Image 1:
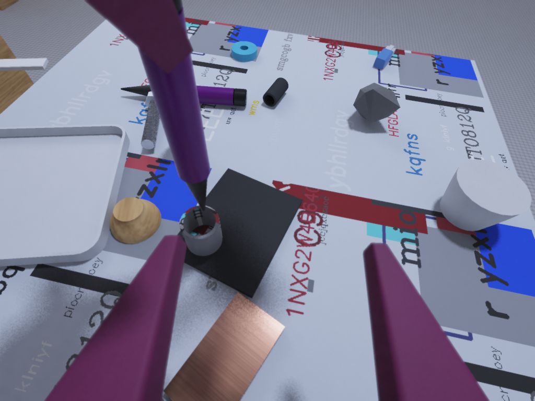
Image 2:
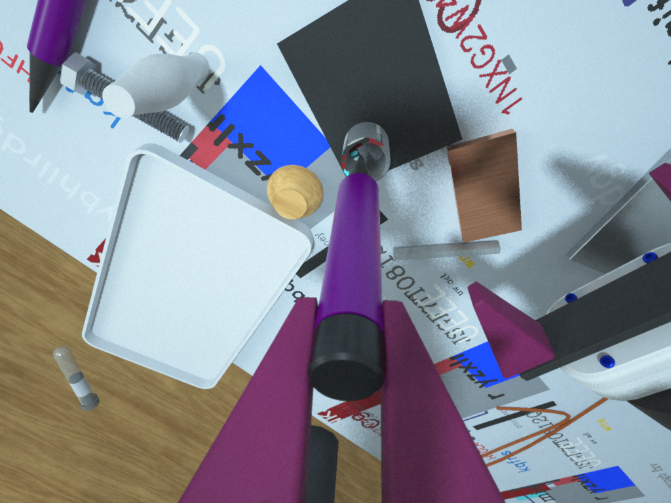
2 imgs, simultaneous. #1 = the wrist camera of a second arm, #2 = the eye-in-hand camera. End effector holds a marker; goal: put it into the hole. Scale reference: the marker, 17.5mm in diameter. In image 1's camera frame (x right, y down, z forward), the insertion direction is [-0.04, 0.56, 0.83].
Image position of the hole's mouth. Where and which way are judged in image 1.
[199, 221]
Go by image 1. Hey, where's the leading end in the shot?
[203, 209]
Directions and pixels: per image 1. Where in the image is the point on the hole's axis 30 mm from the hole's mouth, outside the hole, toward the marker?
[192, 195]
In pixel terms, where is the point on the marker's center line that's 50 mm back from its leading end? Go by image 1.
[191, 158]
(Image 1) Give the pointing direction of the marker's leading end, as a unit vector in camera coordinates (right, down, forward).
[-0.04, 0.56, 0.83]
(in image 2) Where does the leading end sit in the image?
[361, 156]
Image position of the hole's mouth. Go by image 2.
[365, 162]
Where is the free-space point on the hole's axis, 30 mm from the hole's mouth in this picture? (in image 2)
[364, 186]
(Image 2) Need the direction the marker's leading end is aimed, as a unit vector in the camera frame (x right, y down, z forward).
[0.08, -0.59, 0.80]
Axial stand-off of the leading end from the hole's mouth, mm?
6.7 mm
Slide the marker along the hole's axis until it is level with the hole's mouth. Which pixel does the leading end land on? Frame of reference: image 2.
[361, 151]
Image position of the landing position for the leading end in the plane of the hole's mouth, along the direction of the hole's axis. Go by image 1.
[204, 214]
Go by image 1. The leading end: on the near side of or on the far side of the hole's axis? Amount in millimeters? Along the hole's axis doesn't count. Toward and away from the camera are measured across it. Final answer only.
Far side, 4.0 mm
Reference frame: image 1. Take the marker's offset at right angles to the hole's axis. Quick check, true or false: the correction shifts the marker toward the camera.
True
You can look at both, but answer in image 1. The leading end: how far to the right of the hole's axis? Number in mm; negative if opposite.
4.6
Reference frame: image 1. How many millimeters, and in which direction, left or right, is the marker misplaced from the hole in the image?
4.6 mm, right
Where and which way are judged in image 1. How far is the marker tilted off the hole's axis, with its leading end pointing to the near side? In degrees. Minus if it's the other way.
0
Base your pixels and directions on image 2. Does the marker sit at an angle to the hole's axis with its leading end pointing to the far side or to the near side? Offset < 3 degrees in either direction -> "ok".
ok
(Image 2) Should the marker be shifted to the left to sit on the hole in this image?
No
